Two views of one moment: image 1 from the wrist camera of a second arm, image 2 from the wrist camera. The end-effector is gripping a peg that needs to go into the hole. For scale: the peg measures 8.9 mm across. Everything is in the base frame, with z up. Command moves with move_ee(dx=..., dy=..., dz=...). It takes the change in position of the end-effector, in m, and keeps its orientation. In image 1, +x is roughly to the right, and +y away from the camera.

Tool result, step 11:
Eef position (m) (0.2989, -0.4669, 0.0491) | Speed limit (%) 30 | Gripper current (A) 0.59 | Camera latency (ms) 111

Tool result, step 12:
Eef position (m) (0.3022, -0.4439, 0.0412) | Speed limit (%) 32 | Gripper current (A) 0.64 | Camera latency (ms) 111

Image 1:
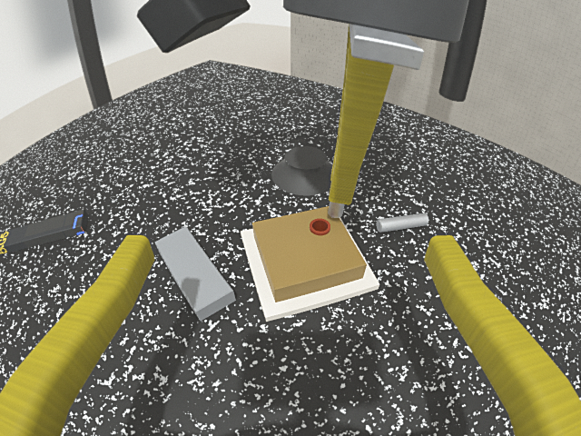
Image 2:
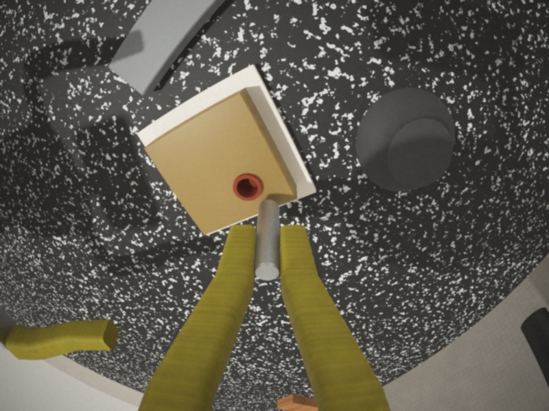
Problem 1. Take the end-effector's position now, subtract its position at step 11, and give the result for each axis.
(0.0033, 0.0230, -0.0079)

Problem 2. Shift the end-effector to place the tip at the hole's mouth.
move_ee(dx=-0.0094, dy=-0.0079, dz=-0.0021)

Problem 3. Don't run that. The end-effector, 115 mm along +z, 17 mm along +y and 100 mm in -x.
move_ee(dx=-0.1000, dy=0.0170, dz=0.1150)
